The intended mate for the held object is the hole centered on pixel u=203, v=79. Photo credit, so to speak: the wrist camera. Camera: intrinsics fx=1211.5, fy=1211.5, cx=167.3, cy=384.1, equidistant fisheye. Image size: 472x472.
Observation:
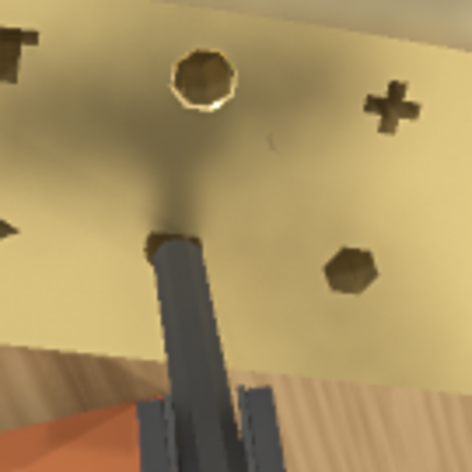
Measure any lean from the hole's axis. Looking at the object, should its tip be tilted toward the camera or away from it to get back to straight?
away
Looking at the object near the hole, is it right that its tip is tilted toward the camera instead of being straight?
Yes
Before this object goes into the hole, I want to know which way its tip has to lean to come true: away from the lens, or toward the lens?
Away from the lens
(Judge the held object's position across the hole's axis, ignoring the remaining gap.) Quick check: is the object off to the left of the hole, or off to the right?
It's off to the left.
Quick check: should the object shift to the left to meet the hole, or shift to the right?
It should shift to the right.
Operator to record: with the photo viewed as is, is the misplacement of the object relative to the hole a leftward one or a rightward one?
Leftward
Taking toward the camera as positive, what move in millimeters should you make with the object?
27.3 mm
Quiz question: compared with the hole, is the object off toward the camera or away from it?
Away from it
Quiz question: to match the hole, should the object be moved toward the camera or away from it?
Toward it
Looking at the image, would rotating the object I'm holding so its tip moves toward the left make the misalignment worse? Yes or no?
Yes
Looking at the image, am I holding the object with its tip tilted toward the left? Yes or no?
Yes
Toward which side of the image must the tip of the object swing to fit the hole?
Right
